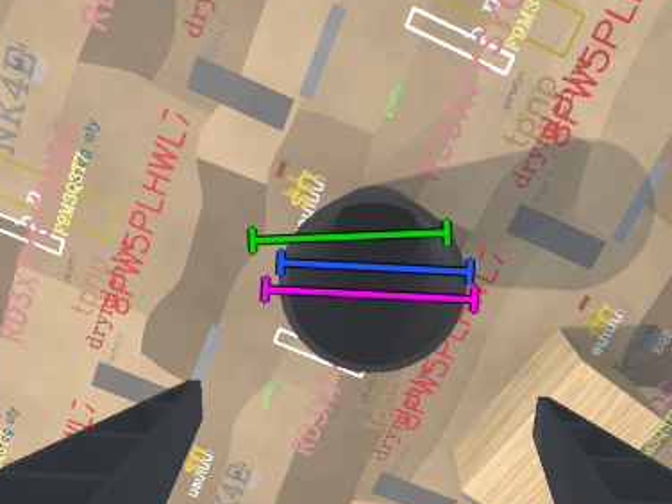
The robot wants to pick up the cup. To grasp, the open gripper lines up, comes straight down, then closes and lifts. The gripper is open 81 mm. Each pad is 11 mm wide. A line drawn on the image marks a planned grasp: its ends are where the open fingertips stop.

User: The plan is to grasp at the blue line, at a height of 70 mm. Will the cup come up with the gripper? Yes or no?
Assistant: Yes
